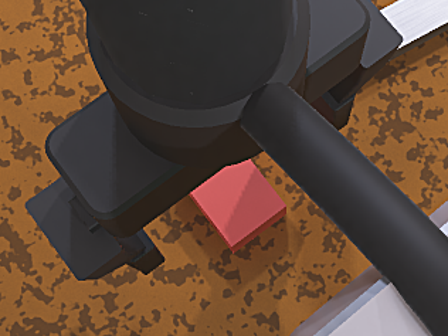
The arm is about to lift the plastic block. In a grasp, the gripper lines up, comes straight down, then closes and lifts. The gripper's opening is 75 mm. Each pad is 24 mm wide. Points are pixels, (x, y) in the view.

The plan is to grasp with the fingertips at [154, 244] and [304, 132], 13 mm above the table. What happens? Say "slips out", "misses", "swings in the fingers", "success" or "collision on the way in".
success
